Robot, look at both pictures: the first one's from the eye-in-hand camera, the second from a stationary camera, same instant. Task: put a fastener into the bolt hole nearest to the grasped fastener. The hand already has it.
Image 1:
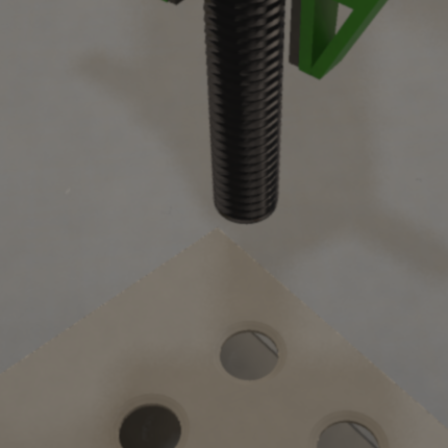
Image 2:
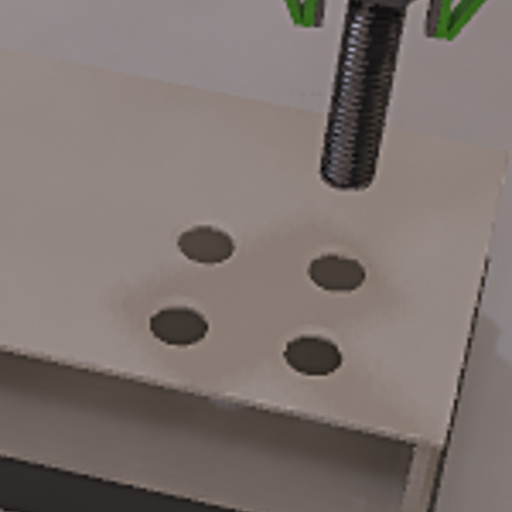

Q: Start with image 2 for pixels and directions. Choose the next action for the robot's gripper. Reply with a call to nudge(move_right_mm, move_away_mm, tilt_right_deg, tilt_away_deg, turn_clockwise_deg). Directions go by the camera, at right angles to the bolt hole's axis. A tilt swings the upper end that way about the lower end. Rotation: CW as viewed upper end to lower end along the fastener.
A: nudge(-0.1, -0.5, 0, 0, 0)
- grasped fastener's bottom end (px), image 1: x=245, y=200
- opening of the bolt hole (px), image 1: x=249, y=352
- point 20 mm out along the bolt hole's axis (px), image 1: x=248, y=291
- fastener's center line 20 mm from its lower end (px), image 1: x=245, y=99
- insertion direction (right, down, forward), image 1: [-0.01, 0.61, 0.79]
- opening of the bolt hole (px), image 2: x=313, y=351
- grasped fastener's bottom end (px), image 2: x=346, y=174
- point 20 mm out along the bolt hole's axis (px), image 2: x=327, y=274
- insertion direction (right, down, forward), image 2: [-0.04, 0.65, 0.76]
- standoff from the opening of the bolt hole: 44 mm
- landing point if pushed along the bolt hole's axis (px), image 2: x=314, y=349
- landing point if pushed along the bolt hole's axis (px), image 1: x=246, y=353

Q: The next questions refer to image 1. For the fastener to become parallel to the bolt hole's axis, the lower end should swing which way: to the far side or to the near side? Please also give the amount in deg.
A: 0°
